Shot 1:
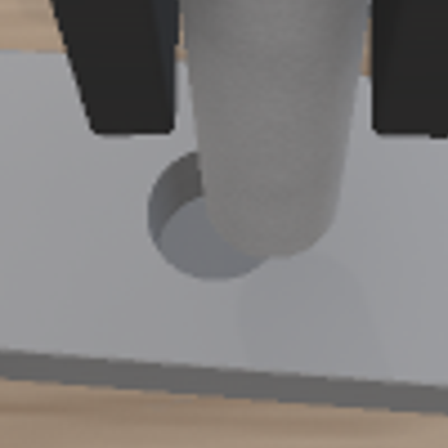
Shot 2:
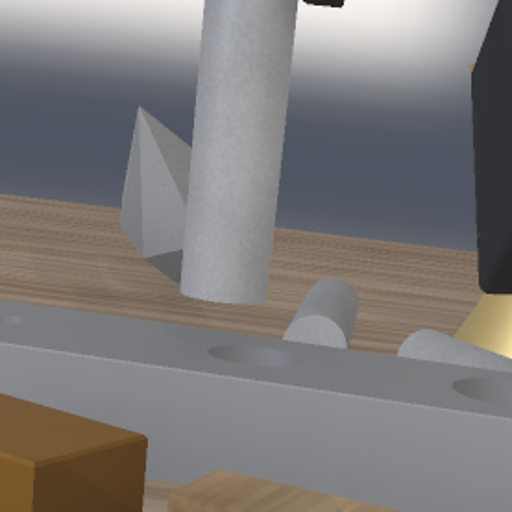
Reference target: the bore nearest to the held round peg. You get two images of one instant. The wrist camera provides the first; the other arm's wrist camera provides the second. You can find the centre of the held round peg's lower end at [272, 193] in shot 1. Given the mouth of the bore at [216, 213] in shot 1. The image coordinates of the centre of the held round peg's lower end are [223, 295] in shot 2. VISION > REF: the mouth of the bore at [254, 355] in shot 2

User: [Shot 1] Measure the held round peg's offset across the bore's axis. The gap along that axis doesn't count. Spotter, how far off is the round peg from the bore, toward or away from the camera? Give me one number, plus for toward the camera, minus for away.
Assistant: +1 mm
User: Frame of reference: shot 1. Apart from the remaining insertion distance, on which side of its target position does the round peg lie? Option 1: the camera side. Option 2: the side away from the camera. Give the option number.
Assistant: 1
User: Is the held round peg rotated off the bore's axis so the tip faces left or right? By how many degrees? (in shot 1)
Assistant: 0°
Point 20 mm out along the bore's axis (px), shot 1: [211, 162]
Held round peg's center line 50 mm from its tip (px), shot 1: [274, 25]
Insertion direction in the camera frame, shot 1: [-0.05, 0.19, 0.98]
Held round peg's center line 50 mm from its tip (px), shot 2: [249, 22]
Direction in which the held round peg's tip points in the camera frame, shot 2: [-0.11, 0.95, 0.31]
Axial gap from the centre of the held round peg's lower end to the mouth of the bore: 11 mm
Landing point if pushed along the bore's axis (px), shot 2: [218, 350]
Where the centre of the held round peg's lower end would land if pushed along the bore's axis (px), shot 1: [271, 219]
